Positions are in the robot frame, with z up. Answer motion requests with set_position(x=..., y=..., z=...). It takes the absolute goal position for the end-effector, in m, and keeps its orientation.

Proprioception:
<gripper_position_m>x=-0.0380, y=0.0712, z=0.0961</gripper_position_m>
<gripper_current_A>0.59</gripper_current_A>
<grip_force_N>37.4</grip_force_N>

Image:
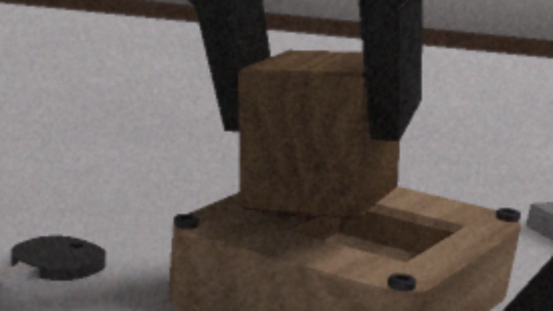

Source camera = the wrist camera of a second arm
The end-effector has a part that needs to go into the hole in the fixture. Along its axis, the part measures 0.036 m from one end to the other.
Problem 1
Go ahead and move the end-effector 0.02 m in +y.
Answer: set_position(x=-0.0380, y=0.0912, z=0.0961)
